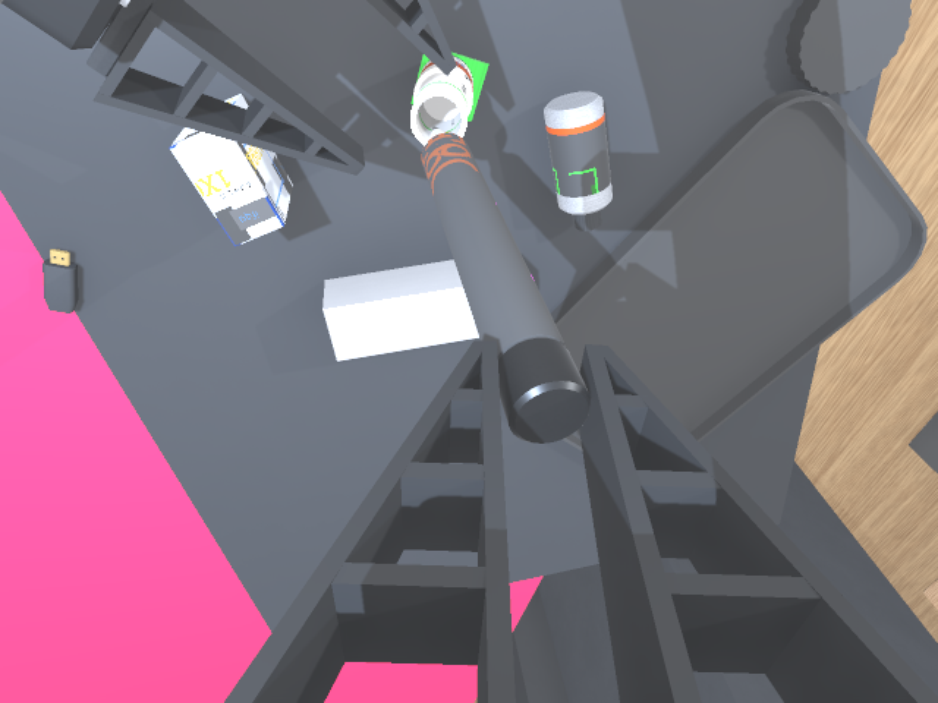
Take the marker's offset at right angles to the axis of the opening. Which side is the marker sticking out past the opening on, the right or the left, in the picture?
left

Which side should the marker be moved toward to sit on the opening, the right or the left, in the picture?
right

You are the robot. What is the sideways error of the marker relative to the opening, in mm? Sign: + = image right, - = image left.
-1 mm

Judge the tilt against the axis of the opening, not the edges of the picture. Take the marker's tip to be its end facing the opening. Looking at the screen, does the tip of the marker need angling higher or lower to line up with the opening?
Lower

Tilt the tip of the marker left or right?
Right

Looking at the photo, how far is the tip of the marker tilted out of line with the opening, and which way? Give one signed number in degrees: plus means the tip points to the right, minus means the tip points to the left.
-11°

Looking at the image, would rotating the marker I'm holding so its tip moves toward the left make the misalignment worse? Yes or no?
Yes

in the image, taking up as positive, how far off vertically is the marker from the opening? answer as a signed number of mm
-1 mm
